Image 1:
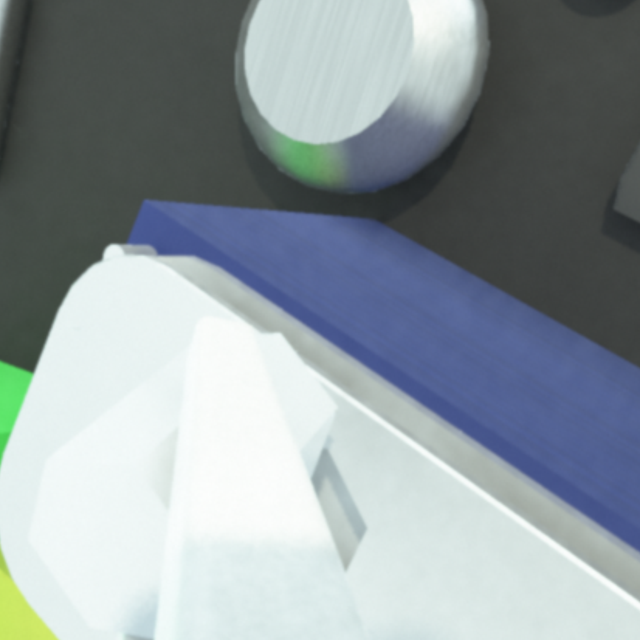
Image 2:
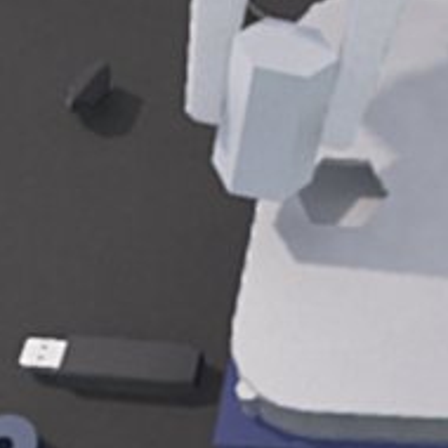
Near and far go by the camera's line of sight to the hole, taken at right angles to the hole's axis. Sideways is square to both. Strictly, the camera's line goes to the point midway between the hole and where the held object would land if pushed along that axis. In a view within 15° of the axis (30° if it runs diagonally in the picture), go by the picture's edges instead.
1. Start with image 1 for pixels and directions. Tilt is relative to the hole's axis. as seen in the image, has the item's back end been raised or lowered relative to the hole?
it's been lowered.
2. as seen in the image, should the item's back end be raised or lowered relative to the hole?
it should be raised.
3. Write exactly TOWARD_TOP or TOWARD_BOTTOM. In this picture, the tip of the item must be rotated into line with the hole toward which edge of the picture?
TOWARD_BOTTOM
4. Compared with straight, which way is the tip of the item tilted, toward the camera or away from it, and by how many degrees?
Away from the camera, 2°
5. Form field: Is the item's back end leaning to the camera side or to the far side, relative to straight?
The back end leans 2° to the camera side.
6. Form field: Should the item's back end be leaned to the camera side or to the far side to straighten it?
The back end should be leaned 2° to the far side.
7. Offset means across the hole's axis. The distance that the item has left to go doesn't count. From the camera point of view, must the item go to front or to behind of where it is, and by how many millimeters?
To behind, 8.2 mm
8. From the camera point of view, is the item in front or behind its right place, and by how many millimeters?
In front, 8.2 mm
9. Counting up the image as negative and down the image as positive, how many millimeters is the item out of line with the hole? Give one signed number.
-15.3 mm
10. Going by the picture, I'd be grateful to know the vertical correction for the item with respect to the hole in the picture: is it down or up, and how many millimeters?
Down, 15.3 mm
